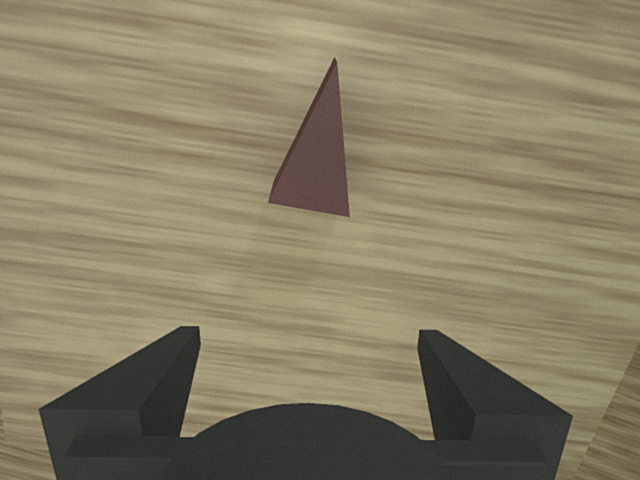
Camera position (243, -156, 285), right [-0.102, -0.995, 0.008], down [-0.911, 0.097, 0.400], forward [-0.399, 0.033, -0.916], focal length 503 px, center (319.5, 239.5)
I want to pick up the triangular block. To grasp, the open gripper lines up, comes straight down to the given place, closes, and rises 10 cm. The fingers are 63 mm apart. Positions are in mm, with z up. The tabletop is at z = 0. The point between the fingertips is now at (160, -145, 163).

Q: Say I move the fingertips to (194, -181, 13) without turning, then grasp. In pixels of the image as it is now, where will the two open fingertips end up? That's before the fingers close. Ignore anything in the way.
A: (313, 112) and (431, 115)

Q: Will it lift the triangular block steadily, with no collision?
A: No.
